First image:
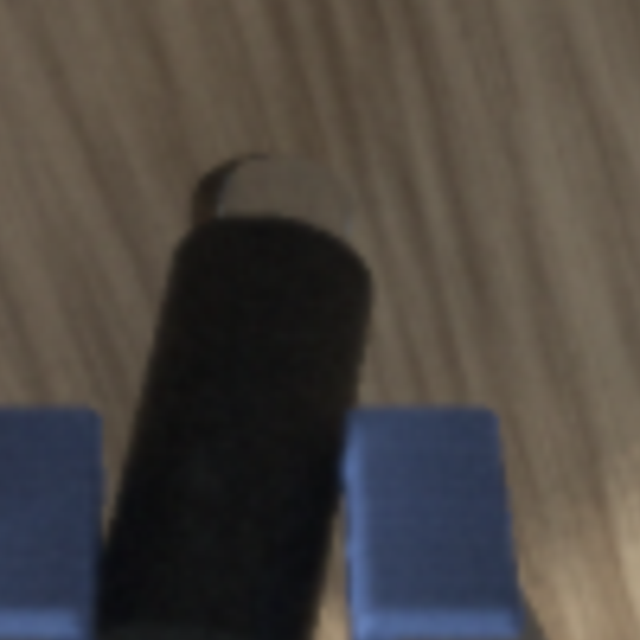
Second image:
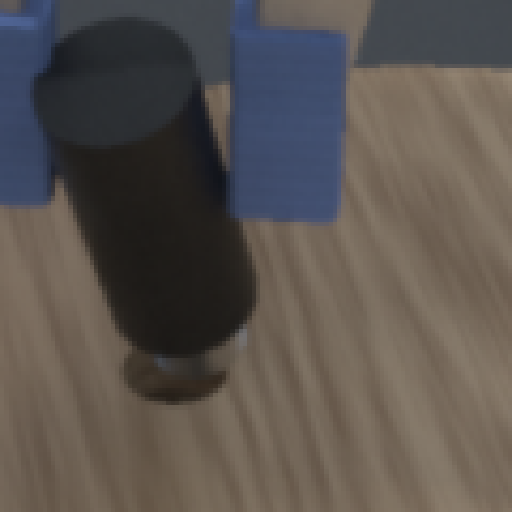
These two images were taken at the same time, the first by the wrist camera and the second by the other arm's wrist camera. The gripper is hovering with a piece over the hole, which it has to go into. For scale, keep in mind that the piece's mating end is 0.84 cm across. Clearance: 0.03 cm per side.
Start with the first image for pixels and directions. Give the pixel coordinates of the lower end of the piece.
(289, 196)

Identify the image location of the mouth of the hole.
(259, 213)

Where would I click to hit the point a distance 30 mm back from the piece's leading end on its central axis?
(206, 608)

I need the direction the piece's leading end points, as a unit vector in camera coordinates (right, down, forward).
[0.17, -0.73, 0.66]

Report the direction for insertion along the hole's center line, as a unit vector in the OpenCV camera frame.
[0.00, -0.52, 0.85]

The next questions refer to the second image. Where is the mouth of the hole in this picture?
(175, 369)

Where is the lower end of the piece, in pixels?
(199, 340)

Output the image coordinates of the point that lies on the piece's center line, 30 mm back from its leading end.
(126, 121)

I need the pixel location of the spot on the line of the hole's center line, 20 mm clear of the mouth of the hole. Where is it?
(175, 181)

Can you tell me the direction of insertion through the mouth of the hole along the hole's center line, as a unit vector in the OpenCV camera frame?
[-0.08, 0.80, 0.60]

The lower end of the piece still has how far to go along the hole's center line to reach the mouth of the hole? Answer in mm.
1.4 mm

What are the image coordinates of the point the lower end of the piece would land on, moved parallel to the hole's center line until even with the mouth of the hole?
(199, 353)

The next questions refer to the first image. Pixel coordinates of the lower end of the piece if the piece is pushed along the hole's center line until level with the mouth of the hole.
(288, 183)

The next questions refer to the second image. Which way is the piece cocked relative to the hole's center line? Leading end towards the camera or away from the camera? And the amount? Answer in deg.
Away, 15 degrees

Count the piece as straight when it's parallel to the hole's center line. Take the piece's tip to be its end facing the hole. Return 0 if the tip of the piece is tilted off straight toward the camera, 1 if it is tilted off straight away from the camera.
1

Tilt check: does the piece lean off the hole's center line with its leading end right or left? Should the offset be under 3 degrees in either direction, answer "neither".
Right

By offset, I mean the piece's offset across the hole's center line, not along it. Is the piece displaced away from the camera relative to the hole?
Yes

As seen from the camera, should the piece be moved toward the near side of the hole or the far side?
near

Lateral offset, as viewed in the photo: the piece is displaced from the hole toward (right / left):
Right

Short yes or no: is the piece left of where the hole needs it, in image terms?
No

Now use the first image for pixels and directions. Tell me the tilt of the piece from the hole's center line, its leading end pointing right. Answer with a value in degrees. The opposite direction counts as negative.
10

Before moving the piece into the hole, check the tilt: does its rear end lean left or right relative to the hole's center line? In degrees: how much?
Left, 10 degrees
